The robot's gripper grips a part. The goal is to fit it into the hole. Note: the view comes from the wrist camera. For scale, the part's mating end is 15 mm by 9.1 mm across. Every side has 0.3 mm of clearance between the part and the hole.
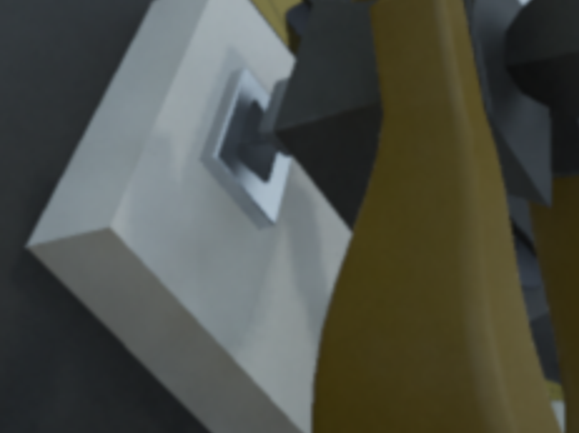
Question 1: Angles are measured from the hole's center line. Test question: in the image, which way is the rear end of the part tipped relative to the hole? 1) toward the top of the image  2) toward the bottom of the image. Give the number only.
2
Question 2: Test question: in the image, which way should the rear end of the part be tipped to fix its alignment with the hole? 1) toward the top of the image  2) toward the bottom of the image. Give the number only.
1
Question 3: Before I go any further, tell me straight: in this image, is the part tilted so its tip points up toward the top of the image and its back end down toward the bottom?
Yes
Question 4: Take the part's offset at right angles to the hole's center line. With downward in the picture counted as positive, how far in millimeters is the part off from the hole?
-3 mm
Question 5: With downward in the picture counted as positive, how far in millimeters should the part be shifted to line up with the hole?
+3 mm
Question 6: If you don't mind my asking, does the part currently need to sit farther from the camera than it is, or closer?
closer
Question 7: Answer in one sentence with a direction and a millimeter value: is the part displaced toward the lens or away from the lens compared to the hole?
It is displaced 5 mm away from the lens.
